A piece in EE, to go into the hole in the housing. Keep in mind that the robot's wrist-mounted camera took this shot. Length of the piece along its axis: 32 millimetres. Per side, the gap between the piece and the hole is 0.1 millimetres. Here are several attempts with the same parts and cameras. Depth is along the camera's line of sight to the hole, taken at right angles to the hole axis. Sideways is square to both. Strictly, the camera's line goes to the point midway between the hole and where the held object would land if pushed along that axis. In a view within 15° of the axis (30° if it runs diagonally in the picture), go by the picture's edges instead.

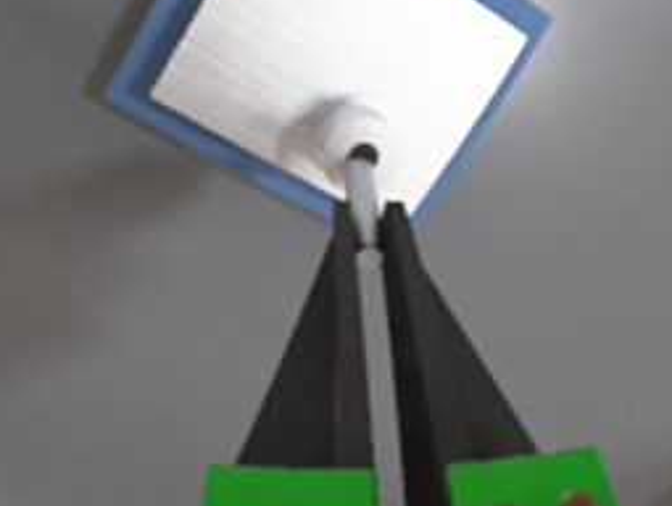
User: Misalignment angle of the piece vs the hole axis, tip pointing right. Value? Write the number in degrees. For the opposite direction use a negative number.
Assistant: 10.1
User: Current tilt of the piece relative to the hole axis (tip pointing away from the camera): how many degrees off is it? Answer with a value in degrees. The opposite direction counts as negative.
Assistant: -4.2
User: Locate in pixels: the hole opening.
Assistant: (363,158)
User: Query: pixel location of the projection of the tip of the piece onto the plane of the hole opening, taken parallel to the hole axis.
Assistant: (358,169)
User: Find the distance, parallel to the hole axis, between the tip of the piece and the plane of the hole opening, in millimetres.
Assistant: 0.6 mm

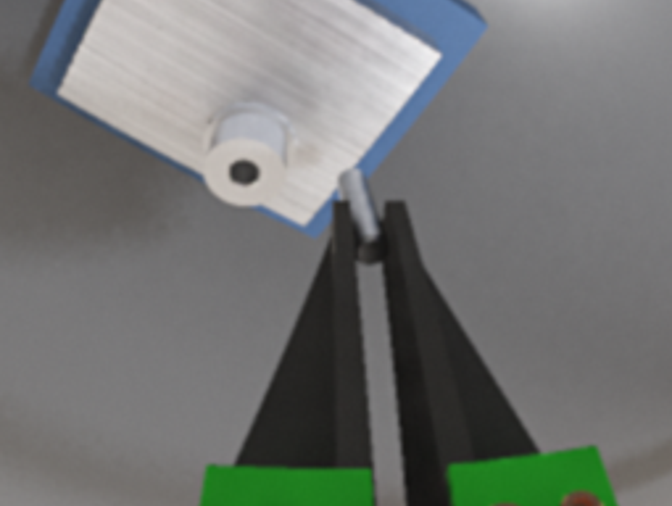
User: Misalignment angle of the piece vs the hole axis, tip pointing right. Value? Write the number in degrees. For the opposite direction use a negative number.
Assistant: -3.5
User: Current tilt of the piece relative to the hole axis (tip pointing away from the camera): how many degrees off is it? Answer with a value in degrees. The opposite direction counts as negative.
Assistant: 11.2
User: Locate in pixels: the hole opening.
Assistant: (244,173)
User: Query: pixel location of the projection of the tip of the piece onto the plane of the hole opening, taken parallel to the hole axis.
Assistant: (350,178)
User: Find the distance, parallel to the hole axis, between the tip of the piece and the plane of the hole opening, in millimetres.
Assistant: 0.7 mm

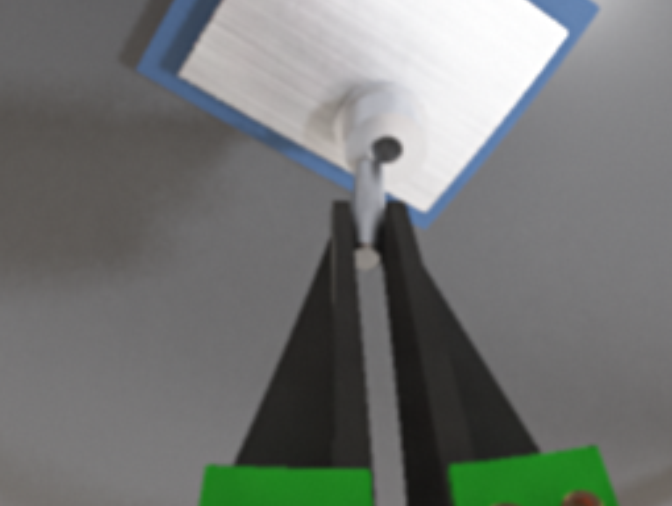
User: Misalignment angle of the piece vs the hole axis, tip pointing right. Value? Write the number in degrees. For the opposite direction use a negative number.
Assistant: 5.6
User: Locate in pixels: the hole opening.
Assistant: (386,150)
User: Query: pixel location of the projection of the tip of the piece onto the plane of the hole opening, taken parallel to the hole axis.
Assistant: (369,169)
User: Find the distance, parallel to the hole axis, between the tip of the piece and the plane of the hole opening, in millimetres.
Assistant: 0.7 mm

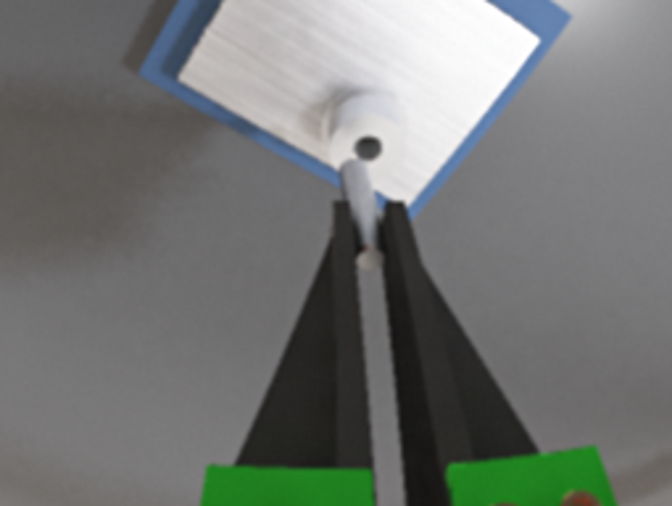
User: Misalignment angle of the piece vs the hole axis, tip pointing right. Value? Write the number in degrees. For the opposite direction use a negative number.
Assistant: -2.8
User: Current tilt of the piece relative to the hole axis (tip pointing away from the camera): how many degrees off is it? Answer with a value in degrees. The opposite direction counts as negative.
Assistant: -1.6
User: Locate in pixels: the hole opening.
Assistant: (368,149)
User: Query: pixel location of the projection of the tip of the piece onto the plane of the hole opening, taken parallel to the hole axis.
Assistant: (350,144)
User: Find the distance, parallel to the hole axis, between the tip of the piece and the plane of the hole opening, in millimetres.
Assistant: 11.6 mm

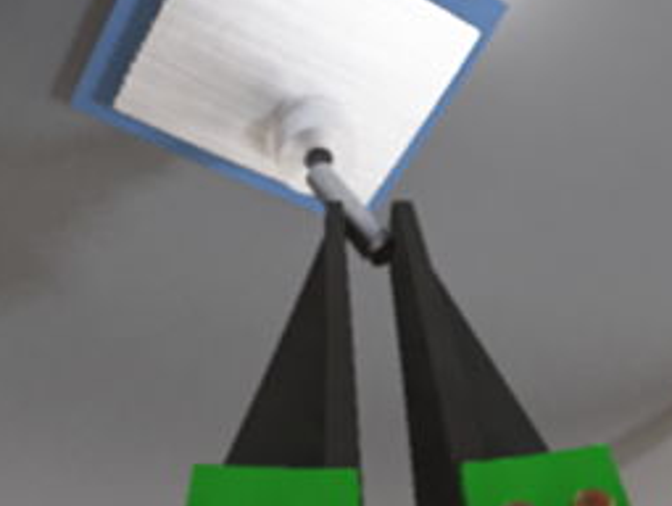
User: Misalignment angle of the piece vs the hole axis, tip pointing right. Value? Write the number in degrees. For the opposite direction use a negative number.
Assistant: -11.7
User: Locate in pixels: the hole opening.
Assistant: (318,161)
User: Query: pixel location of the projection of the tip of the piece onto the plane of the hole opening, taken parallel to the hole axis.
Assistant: (312,157)
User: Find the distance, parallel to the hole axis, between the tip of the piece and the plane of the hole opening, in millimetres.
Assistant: 8.2 mm
